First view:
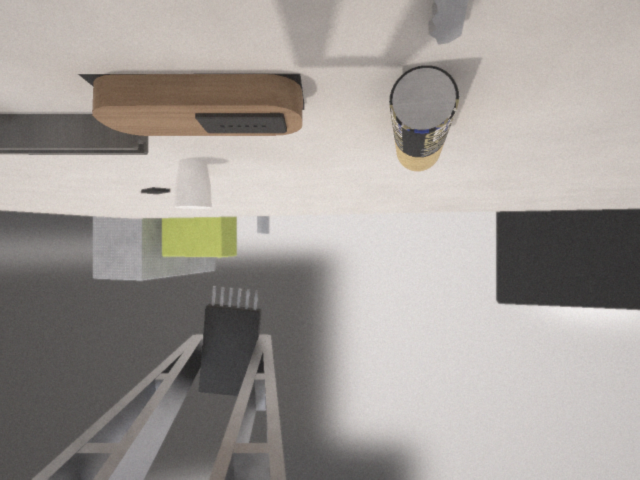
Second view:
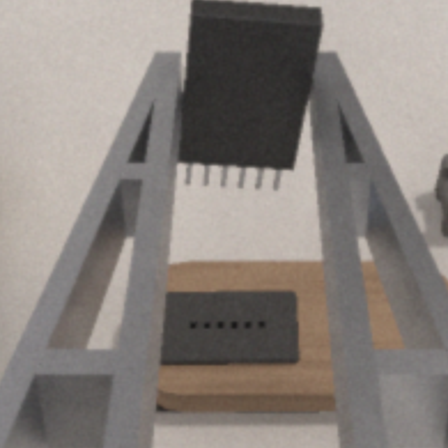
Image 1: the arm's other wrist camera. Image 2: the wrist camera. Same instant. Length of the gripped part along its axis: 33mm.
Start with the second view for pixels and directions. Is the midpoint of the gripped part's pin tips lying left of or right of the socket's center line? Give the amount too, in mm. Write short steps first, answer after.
Tip at [231, 185], socket at [227, 324]
Gap along the axis ≈ 50.0 mm
Pushed straight in, it lands at [234, 326]
Its miss has a component of 7.4 px right
Scale that way ≈ 5.42 px/mm
Offset = 7.4 / 5.42 = 1.4 mm
=> 1.4 mm right
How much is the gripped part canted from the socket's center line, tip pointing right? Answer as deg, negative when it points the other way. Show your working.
Tip at [231, 185]
30 mm back along its center line: [254, 27]
If it were straight, that would be at [229, 55]
The difference has a component of 27.3 px right
At about 8.17 px/mm, that's 27.3 / 8.17 = 3.3 mm
Its back end leans asin(3.3 / 30) = 6° that way, so its tip points left
=> -6
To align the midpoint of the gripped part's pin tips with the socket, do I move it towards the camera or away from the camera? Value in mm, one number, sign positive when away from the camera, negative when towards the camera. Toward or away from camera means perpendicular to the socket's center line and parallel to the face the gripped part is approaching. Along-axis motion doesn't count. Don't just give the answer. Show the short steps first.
The second view: tip at [231, 185], socket at [227, 324]
The first view: tip at [235, 288], socket at [243, 126]
Let g be the gap along the axis, d the offset away from the second view's camera, and s the offset to the right in the second view
s ≈ 1.4 mm
In the second view it looks 19.0 mm out along the axis: 0.39 g + 0.92 d - 0.01 s = 19.0
In the first view it looks 47.0 mm out along the axis: 0.94 g + 0.33 d + 0.08 s = 47.0
Solving: g = 50.1 mm, d = -0.6 mm
=> 0.6
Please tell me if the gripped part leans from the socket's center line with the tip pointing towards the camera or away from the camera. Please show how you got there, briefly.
If it were straight, the gripped part would be seen about 31° from end-on
It's seen about 41° from end-on
Its back end leans 41 - 31 = 10° away from the camera, so its tip points towards the camera
=> towards
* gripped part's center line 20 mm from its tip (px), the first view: [230, 353]
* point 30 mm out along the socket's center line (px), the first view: [241, 222]
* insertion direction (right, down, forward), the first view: [0.00, -1.00, 0.08]
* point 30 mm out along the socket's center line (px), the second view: [224, 248]
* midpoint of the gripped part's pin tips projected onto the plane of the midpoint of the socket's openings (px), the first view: [238, 125]
